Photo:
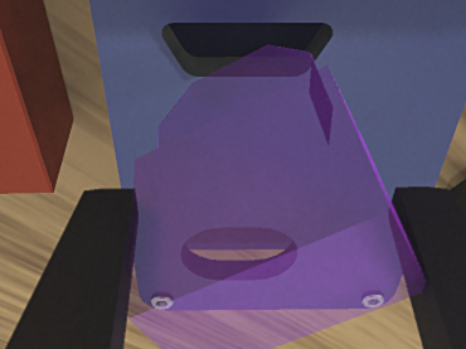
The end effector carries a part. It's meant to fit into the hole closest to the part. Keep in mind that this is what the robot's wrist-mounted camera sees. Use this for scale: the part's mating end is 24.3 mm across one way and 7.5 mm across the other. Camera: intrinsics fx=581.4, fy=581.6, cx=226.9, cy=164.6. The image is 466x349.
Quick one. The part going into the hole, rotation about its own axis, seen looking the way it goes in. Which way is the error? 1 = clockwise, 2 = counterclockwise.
2

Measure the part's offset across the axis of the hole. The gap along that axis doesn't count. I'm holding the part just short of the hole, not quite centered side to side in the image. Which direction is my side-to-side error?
Leftward.

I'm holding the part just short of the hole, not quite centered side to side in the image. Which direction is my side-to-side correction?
Rightward.

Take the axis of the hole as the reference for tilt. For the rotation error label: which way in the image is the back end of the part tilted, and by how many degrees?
Right, 5°

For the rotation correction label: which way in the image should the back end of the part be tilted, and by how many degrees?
Left, 5°

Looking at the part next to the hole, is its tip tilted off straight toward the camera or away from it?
Its tip is tilted off away from the camera.

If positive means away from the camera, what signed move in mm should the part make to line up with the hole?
-1.3 mm

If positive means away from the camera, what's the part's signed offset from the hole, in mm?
+1.3 mm

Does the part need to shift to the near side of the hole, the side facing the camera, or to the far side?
near
